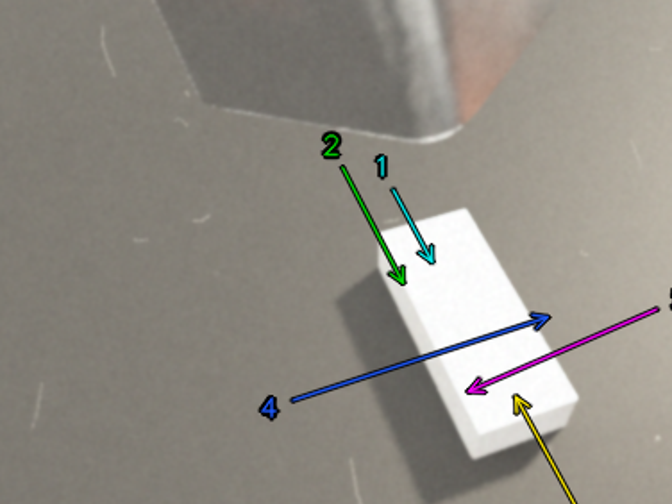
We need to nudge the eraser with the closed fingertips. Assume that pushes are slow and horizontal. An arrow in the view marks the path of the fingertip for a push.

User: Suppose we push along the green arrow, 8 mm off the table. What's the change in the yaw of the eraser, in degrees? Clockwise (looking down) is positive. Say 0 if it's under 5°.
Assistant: -11
